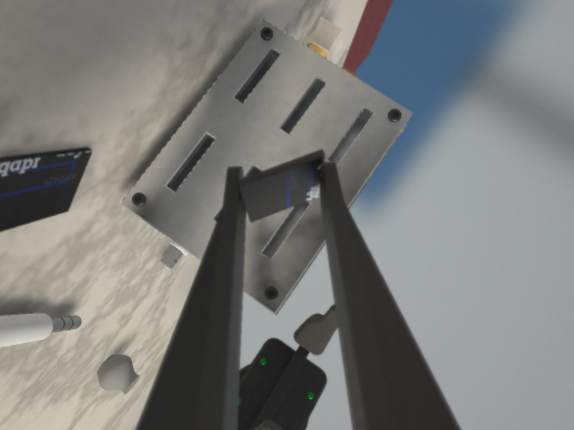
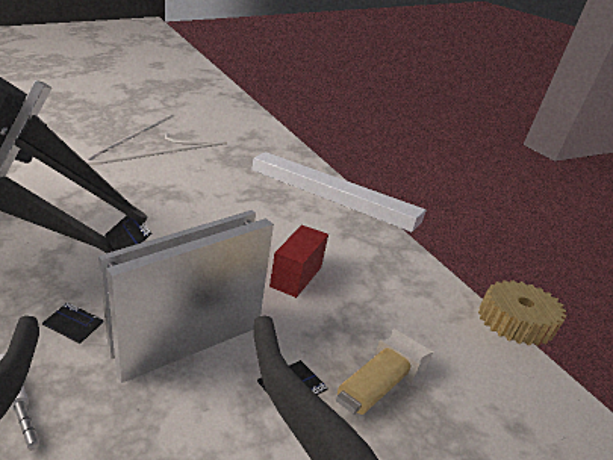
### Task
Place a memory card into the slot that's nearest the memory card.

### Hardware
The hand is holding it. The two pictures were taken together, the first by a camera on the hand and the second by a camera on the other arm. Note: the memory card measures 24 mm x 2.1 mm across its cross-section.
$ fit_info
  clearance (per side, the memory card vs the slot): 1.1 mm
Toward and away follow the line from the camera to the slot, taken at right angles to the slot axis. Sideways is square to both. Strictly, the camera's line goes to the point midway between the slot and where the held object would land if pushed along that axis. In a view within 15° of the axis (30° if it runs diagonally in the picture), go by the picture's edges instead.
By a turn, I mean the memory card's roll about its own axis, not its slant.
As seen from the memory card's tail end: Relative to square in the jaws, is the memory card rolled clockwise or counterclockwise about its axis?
counterclockwise
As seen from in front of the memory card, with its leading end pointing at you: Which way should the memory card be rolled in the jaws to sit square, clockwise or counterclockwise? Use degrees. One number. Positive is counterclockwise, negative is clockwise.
19.1
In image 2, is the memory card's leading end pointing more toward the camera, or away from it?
toward
